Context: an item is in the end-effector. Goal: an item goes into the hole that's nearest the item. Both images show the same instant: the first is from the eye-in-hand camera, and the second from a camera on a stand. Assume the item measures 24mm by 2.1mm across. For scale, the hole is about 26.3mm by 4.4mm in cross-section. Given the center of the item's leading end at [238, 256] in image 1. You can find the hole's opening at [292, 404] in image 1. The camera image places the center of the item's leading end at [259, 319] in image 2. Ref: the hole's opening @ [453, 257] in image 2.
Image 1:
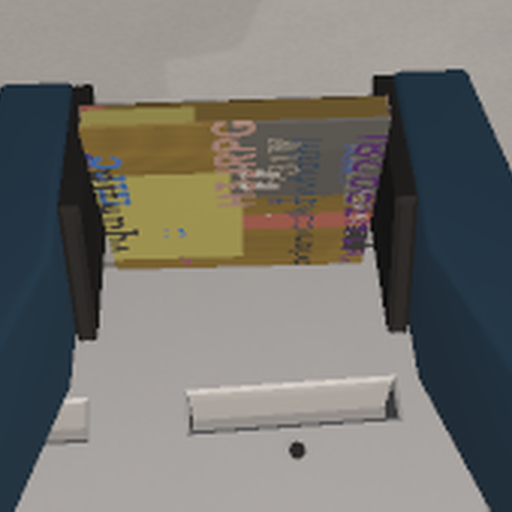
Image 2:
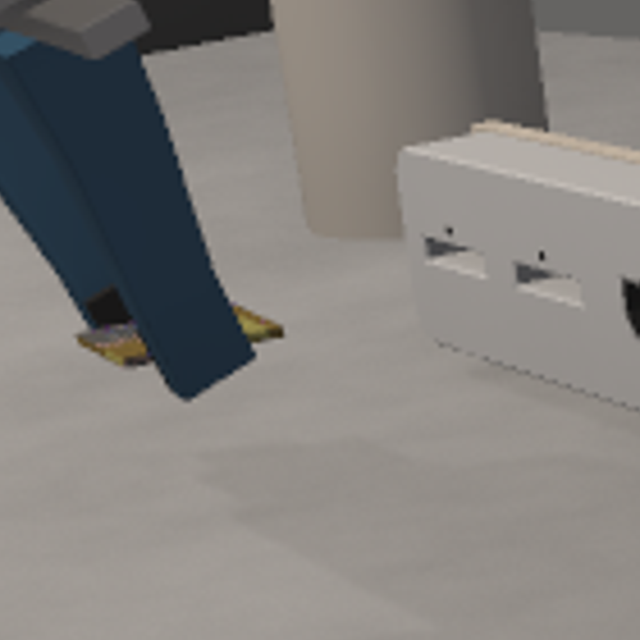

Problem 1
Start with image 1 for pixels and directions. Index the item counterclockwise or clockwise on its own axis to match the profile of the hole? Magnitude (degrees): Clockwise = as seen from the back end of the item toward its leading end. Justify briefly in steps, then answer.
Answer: Across its leading end, its midline runs from [117, 260] to [360, 253]
Matched to the hole, that would run from [117, 265] to [360, 248]
So it's rolled about 3° clockwise
So: counterclockwise, 3 deg
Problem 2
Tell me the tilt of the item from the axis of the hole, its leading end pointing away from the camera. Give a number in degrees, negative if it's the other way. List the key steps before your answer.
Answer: Leading end at [238, 256]
30 mm back along its center line: [233, 122]
If it were straight, that would be at [233, 114]
The difference has a component of 8.3 px toward the camera
At about 11.46 px/mm, that's 8.3 / 11.46 = 0.7 mm
Its back end leans asin(0.7 / 30) = 1° that way, so its leading end points away from the camera
So: 1
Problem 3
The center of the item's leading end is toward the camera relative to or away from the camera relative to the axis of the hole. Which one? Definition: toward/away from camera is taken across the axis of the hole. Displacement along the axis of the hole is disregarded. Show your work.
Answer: Image 1: leading end at [238, 256], hole at [292, 404]
Image 2: leading end at [259, 319], hole at [453, 257]
Let g be the gap along the axis, d the offset away from image 1's camera, and s the offset to the right in image 1
s ≈ -6.2 mm
In image 1 it looks 12.8 mm out along the axis: 0.26 g + 0.96 d + 0.07 s = 12.8
In image 2 it looks 38.9 mm out along the axis: 0.91 g + 0.14 d + 0.39 s = 38.9
Solving: g = 45.2 mm, d = 1.6 mm
So: away
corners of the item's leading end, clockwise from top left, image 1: [117, 249], [359, 243], [361, 264], [117, 270]
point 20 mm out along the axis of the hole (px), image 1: [296, 356]
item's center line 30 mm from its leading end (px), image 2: [109, 349]
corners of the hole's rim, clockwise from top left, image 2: [423, 238], [481, 254], [484, 276], [426, 259]
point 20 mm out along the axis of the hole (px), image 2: [362, 277]
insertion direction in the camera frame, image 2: [0.81, -0.24, 0.54]
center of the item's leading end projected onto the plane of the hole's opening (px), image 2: [468, 272]
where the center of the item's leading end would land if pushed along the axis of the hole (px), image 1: [243, 388]
